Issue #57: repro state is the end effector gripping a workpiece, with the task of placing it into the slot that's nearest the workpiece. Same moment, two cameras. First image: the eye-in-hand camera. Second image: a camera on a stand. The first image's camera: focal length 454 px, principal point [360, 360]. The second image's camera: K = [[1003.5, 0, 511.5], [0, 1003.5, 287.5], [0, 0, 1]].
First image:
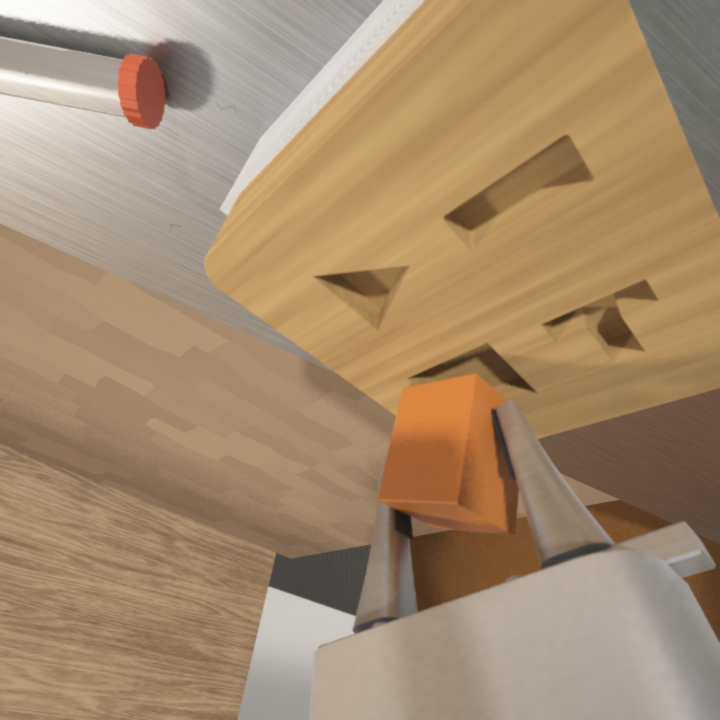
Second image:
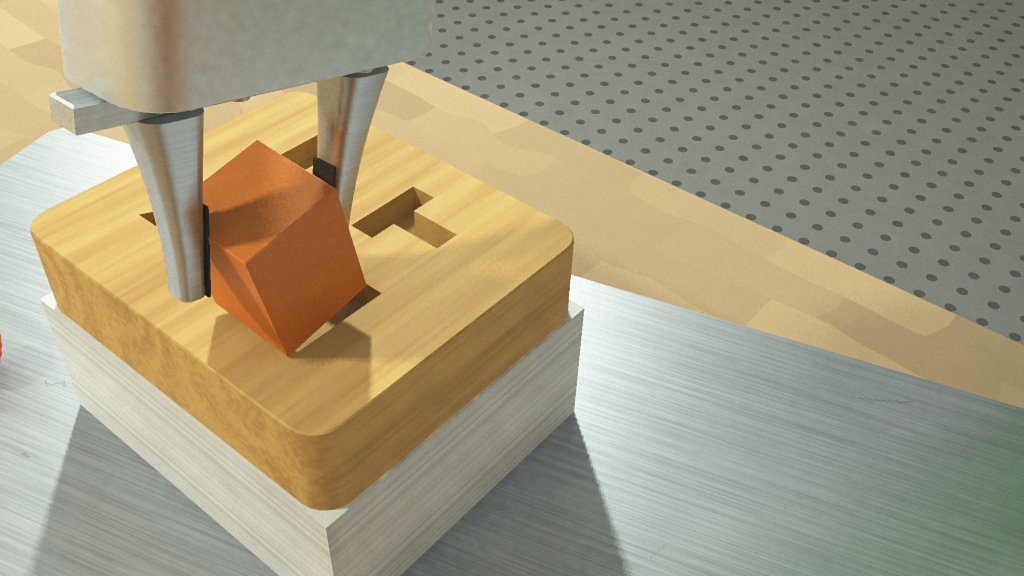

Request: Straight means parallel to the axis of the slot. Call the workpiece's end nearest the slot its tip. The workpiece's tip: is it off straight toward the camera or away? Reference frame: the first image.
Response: Toward, by 9°.
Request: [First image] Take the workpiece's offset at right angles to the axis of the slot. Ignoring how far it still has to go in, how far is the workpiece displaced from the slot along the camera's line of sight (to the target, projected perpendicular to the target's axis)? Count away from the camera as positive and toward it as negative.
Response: +2.8 mm
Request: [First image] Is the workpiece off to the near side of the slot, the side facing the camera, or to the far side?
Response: far
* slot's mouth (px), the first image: [471, 385]
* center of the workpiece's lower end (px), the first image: [462, 400]
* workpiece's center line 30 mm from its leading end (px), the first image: [448, 493]
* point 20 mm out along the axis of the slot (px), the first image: [473, 441]
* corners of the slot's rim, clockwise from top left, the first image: [406, 378], [487, 342], [537, 393], [459, 420]
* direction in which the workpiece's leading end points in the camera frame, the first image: [0.24, -0.85, 0.46]
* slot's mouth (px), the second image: [302, 296]
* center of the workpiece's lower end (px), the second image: [291, 295]
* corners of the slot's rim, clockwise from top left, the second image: [222, 300], [307, 247], [381, 293], [297, 352]
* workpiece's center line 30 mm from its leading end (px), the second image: [259, 217]
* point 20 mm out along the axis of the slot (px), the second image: [293, 236]
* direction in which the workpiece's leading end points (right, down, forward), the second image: [0.08, 0.61, 0.79]
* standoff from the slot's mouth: 3.7 mm
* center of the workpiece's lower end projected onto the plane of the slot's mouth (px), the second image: [293, 305]
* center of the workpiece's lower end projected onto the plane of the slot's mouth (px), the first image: [462, 391]
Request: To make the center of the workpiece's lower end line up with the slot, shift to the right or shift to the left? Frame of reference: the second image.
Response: right
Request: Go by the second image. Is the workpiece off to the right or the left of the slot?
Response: It's off to the left.
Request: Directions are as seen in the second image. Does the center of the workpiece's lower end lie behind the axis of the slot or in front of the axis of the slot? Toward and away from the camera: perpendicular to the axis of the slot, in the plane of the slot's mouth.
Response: in front
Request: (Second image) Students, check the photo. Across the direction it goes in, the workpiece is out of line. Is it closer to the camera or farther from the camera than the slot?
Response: Closer
